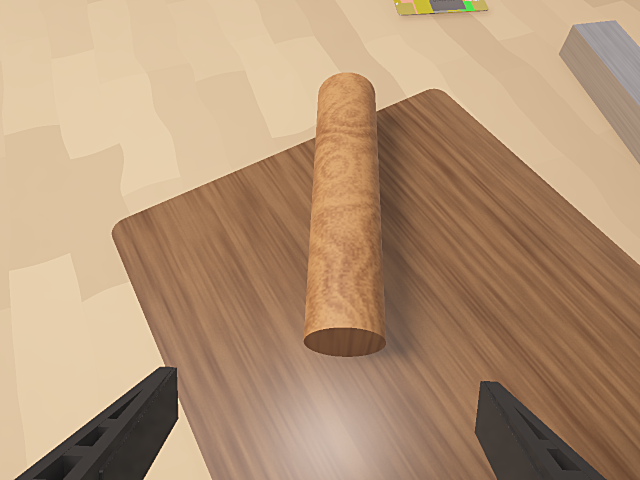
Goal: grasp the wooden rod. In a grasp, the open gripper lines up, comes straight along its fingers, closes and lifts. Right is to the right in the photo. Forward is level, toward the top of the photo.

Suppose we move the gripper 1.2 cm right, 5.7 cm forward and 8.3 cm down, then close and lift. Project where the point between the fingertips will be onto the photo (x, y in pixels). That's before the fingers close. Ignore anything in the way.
[346, 325]

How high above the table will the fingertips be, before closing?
2.3 cm

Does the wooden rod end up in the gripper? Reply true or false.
true

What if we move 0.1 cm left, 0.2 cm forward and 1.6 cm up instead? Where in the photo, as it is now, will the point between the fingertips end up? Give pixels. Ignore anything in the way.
[324, 377]

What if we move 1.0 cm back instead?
[326, 439]
